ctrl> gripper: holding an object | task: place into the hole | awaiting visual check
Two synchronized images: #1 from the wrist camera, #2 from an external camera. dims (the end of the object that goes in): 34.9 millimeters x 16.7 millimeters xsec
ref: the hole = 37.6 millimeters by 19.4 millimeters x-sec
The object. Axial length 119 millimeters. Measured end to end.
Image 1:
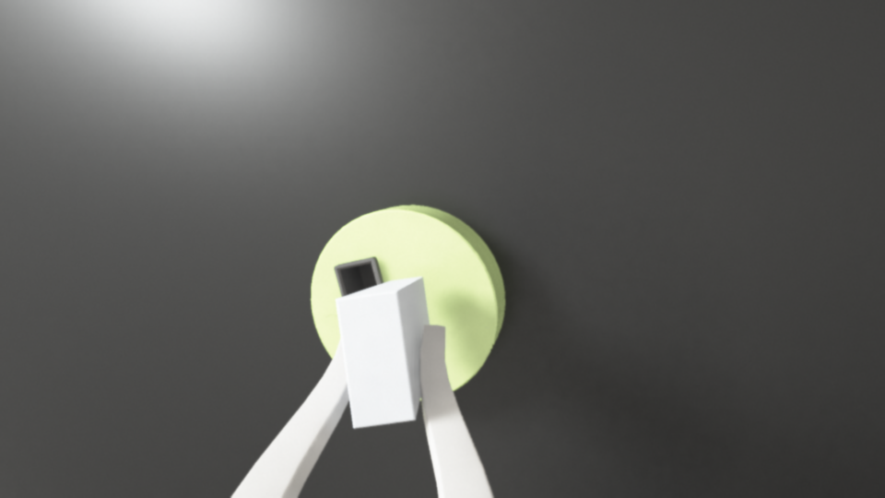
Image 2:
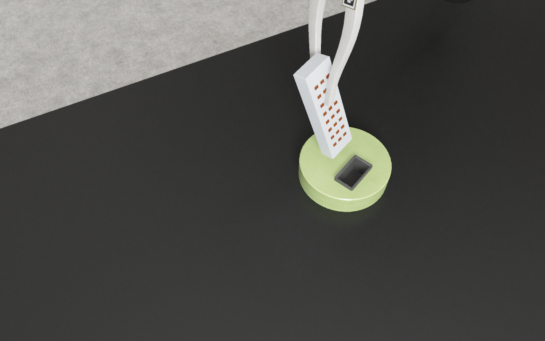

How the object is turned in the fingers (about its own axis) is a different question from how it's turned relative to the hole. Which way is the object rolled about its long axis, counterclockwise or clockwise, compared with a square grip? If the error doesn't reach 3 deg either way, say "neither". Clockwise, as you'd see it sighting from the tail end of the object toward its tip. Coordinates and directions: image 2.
Counterclockwise
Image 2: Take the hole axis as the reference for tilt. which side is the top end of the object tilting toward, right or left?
left
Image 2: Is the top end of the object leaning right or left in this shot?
Left.
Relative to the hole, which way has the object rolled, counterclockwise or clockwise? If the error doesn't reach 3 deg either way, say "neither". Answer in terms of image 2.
Clockwise
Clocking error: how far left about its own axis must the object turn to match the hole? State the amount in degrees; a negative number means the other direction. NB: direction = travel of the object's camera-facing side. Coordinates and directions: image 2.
-4.7
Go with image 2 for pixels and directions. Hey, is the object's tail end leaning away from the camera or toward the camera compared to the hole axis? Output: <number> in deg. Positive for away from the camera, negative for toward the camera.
0.0
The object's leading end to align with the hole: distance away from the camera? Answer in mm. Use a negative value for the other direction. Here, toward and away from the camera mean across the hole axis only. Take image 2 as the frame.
-21.0
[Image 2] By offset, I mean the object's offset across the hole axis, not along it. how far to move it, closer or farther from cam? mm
closer, 21.0 mm
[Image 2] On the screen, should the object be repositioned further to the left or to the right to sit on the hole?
It should be repositioned further to the right.
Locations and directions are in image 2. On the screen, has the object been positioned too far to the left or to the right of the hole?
It has been positioned too far to the left.
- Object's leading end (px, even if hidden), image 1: [411, 313]
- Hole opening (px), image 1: [363, 300]
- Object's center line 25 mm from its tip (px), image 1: [407, 318]
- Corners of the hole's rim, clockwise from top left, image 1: [338, 270], [370, 263], [388, 330], [356, 335]
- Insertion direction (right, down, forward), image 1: [0.27, -0.17, 0.95]
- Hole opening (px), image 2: [353, 171]
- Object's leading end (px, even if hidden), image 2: [337, 146]
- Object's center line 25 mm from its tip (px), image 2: [332, 131]
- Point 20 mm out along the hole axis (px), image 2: [356, 161]
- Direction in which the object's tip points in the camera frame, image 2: [0.32, 0.61, 0.72]
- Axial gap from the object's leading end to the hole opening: 12.8 mm
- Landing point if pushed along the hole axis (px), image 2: [335, 153]
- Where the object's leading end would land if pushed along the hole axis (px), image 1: [419, 305]
